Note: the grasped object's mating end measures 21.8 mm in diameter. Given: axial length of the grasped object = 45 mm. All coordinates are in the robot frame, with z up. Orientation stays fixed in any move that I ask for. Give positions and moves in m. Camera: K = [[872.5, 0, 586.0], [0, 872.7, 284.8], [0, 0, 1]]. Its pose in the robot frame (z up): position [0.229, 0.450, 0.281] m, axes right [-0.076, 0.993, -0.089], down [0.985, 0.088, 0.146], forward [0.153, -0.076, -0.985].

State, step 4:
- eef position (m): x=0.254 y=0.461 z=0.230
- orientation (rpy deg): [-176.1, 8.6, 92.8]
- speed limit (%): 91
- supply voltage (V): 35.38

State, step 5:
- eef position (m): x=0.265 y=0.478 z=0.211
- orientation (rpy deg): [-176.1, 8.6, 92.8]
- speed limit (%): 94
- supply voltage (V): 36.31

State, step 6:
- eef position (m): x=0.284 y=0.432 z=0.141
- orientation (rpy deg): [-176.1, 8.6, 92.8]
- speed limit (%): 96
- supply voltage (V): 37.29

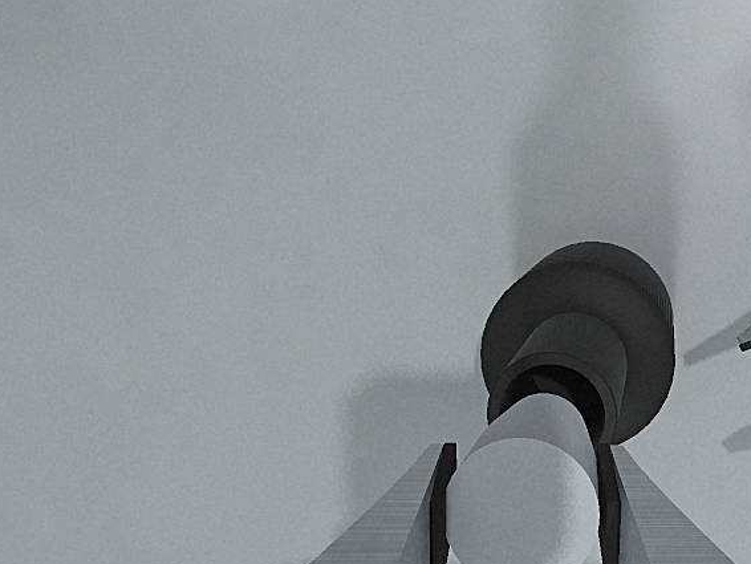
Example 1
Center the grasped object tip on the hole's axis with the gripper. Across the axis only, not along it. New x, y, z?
x=0.283 y=0.432 z=0.141
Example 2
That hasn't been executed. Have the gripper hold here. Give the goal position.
x=0.284 y=0.432 z=0.141
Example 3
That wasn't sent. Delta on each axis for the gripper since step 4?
x=0.030 y=-0.029 z=-0.089
